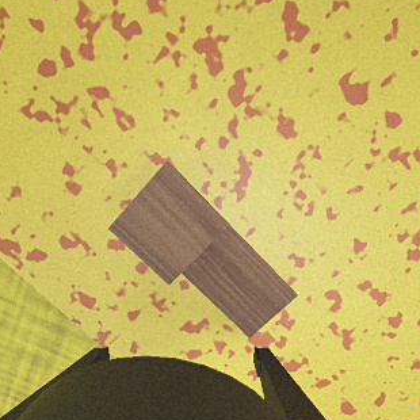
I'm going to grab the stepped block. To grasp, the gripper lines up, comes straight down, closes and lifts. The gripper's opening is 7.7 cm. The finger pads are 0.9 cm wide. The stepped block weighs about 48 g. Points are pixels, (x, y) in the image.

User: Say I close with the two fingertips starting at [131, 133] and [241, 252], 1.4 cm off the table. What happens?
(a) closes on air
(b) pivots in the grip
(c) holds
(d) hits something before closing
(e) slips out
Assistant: c
